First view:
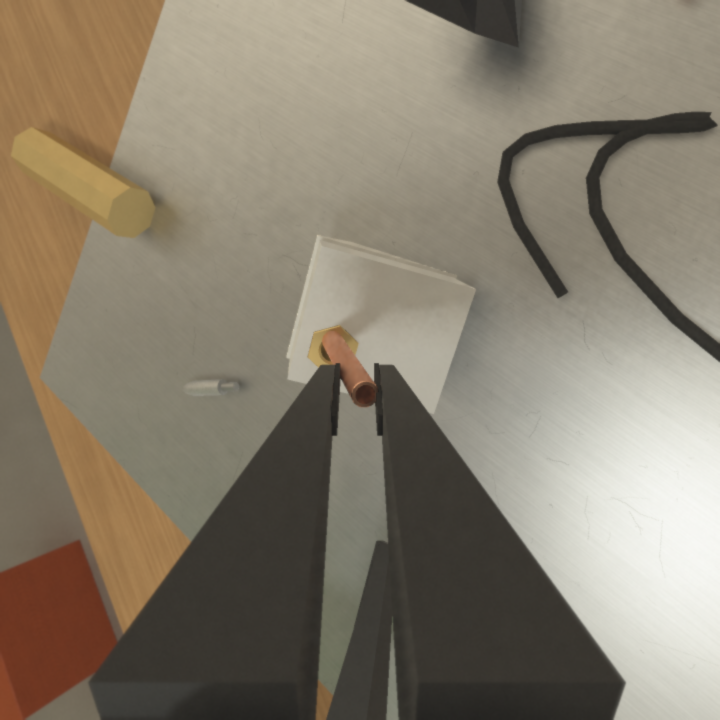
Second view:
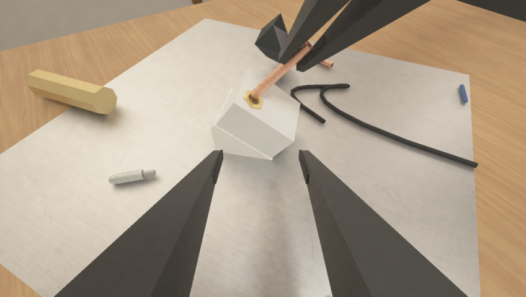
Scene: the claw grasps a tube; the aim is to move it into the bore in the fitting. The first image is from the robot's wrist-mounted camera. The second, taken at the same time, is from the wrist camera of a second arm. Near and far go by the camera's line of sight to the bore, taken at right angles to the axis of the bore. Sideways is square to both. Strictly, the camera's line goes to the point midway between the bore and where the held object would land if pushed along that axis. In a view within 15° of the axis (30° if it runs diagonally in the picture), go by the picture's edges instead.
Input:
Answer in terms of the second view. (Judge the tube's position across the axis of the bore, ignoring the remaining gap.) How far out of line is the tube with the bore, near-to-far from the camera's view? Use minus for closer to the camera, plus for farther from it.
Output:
+3.6 mm

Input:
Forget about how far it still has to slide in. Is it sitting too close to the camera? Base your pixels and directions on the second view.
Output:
No

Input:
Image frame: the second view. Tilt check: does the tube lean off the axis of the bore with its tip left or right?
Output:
Left

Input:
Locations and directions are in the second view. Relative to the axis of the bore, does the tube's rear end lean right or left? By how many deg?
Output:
5 degrees right

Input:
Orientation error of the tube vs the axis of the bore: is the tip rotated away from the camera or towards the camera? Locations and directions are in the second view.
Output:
Towards

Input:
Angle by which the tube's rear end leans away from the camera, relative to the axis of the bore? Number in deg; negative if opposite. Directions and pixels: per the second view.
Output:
3

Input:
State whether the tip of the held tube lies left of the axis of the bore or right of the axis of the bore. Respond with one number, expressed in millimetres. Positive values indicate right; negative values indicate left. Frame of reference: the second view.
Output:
-2.4
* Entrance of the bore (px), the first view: [333, 350]
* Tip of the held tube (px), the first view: [332, 340]
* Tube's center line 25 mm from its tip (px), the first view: [342, 357]
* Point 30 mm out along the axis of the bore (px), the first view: [336, 372]
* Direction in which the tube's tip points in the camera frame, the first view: [-0.19, -0.28, 0.94]
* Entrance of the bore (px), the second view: [254, 99]
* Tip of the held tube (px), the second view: [254, 95]
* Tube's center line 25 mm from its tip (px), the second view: [272, 78]
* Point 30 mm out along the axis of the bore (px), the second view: [273, 77]
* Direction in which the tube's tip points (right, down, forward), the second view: [-0.63, 0.42, 0.65]
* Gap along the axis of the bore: 0.6 mm
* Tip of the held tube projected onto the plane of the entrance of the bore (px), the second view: [253, 95]
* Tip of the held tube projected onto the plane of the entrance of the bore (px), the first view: [332, 340]
